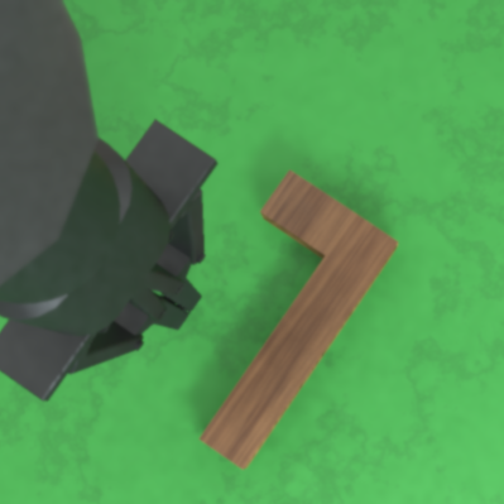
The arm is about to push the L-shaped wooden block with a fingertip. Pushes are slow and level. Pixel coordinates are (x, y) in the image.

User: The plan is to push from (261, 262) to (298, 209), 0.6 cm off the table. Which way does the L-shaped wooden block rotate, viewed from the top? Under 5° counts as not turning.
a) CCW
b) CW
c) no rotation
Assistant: b
